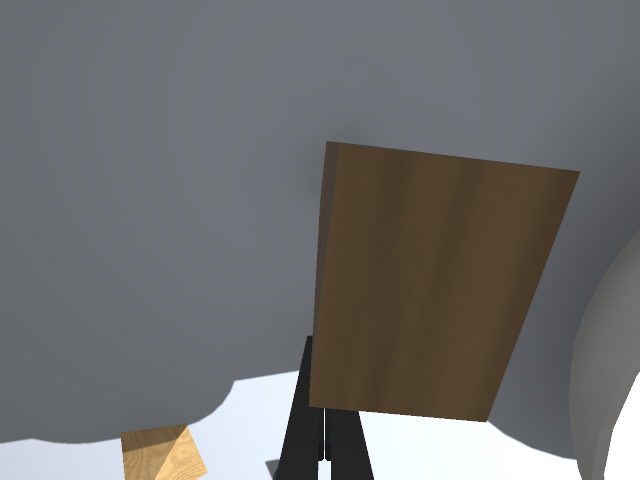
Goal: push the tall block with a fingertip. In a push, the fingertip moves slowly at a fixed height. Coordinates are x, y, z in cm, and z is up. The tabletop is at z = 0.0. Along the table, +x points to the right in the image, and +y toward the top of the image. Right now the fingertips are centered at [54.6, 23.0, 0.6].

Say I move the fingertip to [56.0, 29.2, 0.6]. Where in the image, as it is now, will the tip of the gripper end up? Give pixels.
[366, 187]

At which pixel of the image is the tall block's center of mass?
[358, 197]

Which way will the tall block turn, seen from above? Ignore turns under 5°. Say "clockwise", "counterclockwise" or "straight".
counterclockwise

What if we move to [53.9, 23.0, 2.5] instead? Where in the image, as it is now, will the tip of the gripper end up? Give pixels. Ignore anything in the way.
[303, 379]
